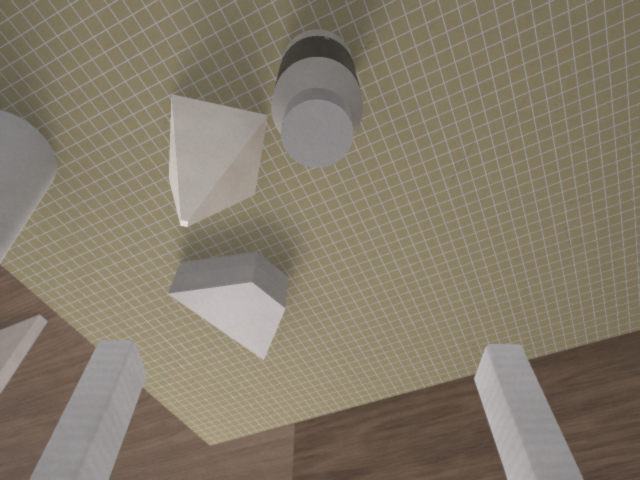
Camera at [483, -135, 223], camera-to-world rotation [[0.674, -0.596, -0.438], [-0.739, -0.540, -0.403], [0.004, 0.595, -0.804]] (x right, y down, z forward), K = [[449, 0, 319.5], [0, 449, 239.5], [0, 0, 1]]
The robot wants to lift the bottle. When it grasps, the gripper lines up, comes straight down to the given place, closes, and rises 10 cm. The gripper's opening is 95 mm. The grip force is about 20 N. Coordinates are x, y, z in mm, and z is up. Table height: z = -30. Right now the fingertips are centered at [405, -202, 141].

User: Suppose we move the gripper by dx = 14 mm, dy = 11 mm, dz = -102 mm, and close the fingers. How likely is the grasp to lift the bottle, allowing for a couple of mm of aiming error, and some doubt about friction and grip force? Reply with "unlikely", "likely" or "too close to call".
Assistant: too close to call

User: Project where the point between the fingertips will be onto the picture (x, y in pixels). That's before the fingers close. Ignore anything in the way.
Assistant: [316, 147]
